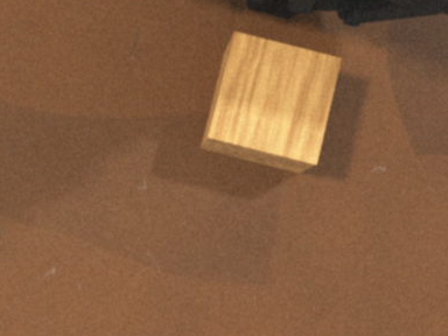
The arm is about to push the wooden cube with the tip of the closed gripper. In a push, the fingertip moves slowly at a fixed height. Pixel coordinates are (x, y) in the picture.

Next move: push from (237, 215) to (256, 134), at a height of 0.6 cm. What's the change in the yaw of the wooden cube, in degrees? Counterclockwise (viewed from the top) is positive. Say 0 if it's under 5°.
0
